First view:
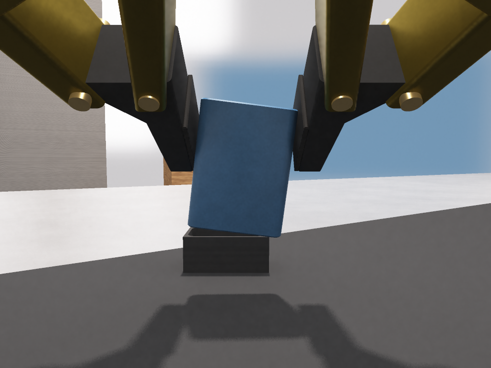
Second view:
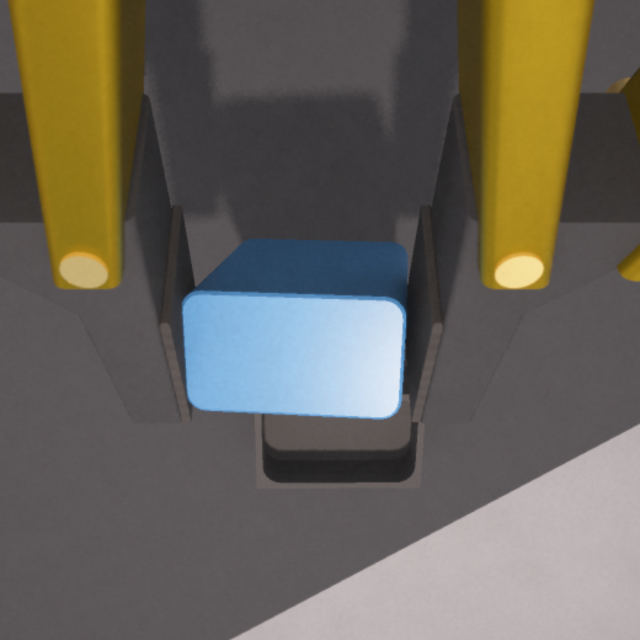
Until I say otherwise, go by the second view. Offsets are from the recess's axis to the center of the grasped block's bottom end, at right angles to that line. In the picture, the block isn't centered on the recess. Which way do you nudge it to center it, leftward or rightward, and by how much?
Rightward, 0.8 mm
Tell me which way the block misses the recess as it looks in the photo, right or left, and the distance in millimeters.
Left, 0.8 millimeters
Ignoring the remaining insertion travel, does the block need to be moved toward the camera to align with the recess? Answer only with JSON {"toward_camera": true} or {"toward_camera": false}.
{"toward_camera": false}
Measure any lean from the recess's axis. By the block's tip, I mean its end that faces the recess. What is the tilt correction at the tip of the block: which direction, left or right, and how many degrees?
Left, 7°
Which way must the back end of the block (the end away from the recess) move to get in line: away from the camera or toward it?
Away from the camera
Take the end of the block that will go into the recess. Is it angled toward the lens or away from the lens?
Away from the lens
